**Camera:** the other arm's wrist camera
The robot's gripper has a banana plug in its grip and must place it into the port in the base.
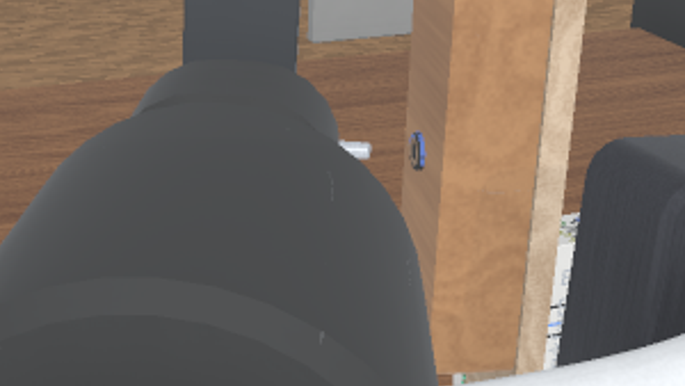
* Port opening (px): [413, 151]
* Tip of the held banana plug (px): [370, 151]
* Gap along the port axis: 12.4 mm
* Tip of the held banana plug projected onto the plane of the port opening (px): [420, 148]
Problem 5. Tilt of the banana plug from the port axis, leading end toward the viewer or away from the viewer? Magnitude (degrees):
Can't tell exactly from this view: probably between 36° toward and 1° toward. I'd look again from closer, or from another side.
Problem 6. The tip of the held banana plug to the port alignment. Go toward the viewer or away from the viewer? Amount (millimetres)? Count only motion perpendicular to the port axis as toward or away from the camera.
Unclear from this view: somewhere between 2.0 mm toward and 8.0 mm away. I'd look again from closer, or from another side.
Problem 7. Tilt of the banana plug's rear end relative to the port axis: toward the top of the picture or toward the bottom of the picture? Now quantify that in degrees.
Can't tell exactly from this view: probably between 13° up and 17° down. I'd look again from closer, or from another side.
